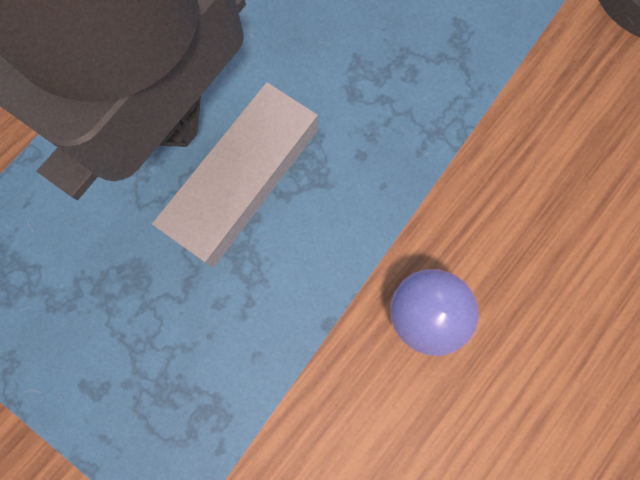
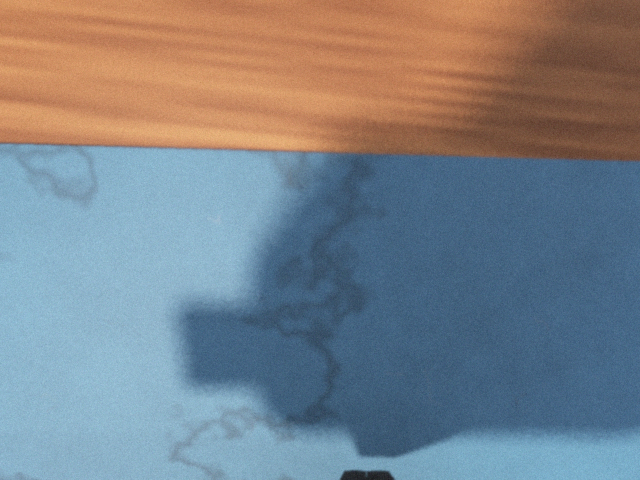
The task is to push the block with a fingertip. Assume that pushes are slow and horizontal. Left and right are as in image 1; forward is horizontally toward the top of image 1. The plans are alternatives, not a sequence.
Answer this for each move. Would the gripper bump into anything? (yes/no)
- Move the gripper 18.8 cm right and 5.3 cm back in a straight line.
yes
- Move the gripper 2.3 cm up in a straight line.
no
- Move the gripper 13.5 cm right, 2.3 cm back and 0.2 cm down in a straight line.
yes
